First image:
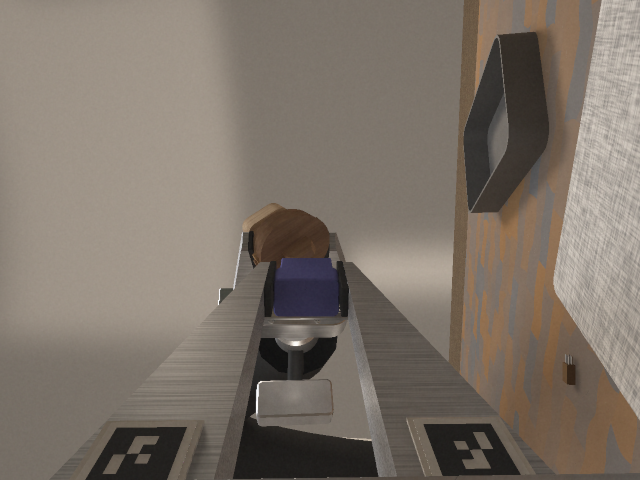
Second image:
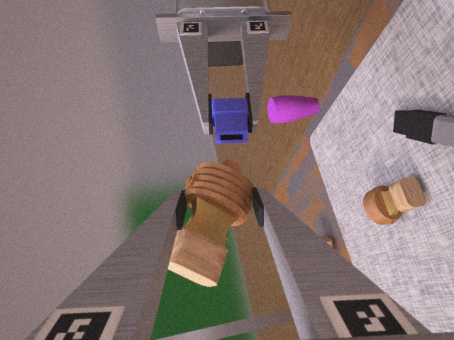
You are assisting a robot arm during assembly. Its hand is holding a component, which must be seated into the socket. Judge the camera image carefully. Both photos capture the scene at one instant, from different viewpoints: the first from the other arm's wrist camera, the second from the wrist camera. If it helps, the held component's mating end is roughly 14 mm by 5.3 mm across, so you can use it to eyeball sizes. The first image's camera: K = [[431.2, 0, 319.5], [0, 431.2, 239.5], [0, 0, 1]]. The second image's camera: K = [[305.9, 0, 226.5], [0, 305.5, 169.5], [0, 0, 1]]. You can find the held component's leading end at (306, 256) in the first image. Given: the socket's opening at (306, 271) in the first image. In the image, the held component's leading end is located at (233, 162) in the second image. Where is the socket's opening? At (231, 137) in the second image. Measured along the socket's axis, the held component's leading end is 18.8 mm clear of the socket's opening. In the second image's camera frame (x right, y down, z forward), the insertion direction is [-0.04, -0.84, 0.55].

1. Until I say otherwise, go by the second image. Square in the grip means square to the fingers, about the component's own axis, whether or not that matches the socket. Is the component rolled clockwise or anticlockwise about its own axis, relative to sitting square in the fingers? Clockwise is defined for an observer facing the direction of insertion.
clockwise
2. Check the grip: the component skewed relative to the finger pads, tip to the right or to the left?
right
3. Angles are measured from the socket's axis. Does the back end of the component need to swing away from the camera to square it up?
Yes
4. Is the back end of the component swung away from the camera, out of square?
No
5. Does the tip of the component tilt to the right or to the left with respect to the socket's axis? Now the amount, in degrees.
21° right
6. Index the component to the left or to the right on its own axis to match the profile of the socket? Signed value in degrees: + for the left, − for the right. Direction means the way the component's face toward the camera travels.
29
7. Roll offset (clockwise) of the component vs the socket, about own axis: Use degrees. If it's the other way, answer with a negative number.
29
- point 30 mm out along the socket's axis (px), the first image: (306, 249)
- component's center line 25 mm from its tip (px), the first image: (288, 242)
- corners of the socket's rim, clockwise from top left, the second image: (220, 134), (243, 134), (242, 139), (220, 140)
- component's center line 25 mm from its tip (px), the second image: (219, 197)
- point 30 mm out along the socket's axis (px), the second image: (234, 178)
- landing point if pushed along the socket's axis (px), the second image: (231, 137)
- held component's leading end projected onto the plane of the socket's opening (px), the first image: (306, 271)
